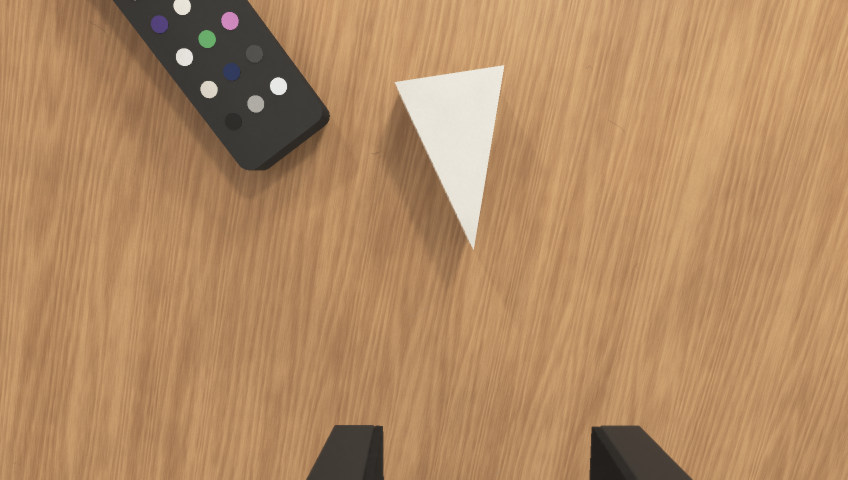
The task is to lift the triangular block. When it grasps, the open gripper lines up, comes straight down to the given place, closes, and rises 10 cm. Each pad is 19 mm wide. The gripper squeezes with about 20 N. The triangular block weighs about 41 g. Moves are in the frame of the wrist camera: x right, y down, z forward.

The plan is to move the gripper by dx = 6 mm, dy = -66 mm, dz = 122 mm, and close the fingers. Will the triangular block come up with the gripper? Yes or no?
Yes

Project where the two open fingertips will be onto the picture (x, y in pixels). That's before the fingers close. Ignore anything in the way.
[417, 195] and [514, 195]

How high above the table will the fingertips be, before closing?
10 mm
